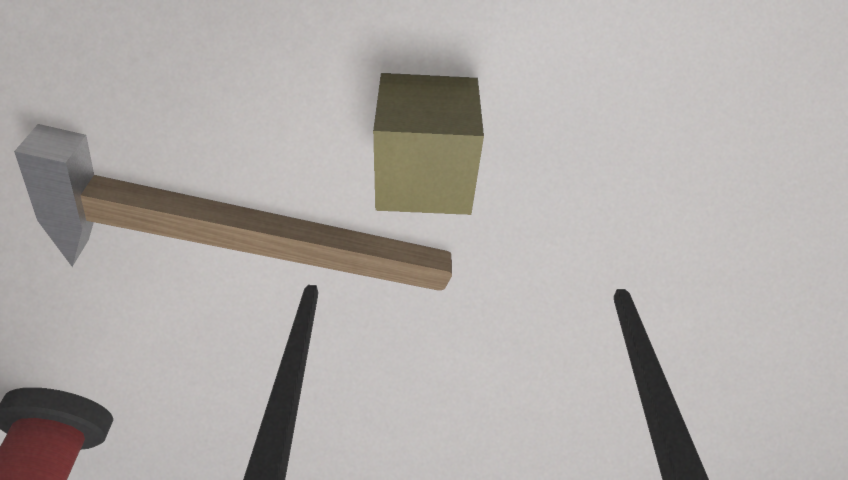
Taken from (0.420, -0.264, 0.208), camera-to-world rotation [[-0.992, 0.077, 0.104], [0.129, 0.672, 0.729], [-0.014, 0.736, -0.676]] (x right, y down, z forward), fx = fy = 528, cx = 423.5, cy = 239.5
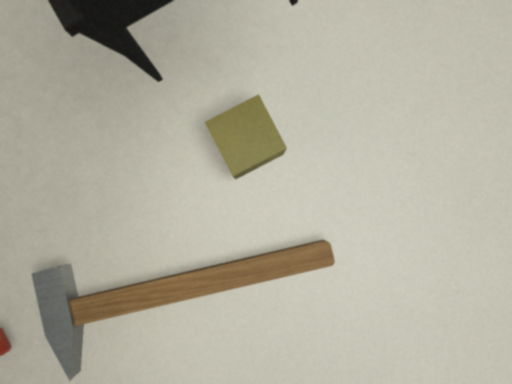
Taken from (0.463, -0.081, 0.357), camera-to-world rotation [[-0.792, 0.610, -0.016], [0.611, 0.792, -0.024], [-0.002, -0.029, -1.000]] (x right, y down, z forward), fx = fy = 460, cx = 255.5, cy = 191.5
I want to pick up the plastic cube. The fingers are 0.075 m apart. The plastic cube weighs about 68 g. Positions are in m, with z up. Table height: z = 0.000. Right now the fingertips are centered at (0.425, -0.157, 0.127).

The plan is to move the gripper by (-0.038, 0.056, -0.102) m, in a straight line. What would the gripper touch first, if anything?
The plastic cube

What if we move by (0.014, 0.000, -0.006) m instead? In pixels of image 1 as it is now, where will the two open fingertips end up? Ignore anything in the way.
(269, 273) and (554, 277)

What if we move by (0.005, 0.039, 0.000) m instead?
(335, 367) and (579, 370)
